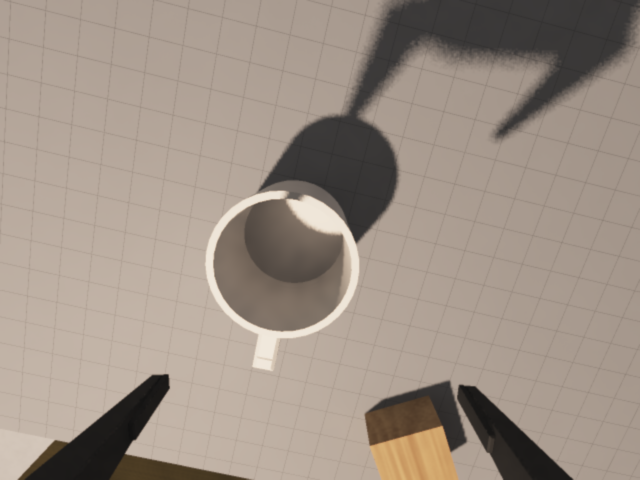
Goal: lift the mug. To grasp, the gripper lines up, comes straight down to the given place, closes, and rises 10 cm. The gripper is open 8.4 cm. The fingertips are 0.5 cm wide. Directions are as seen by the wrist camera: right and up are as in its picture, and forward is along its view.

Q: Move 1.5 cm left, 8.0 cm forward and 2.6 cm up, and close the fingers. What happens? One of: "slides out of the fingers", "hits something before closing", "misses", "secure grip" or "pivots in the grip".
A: secure grip
